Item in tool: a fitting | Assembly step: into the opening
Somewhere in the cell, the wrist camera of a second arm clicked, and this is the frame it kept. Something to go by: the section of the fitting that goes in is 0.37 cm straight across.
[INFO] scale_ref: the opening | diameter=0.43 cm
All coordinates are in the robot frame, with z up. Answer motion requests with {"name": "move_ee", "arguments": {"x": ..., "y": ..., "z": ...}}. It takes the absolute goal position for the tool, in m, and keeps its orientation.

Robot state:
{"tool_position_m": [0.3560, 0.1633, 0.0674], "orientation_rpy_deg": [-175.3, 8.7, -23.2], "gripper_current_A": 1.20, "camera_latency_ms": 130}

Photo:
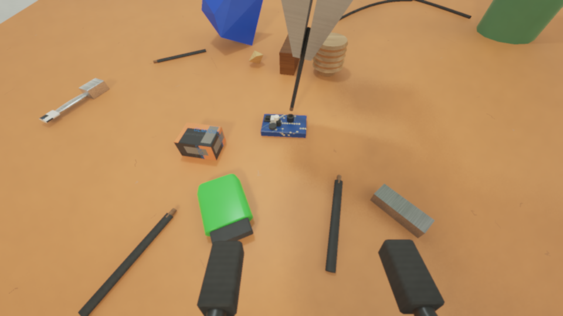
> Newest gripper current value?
1.20 A
